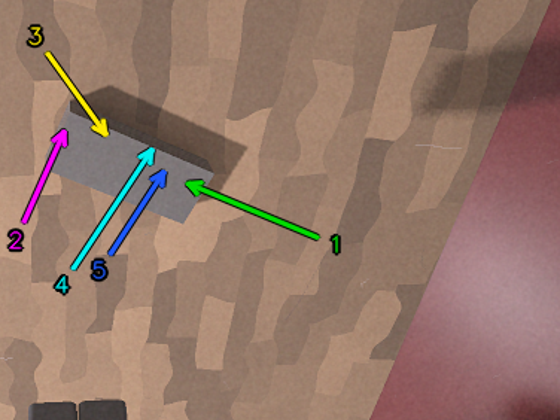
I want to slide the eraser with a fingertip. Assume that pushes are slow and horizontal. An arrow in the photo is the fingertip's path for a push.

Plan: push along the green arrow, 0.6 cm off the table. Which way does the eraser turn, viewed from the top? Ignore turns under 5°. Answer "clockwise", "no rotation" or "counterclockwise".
no rotation
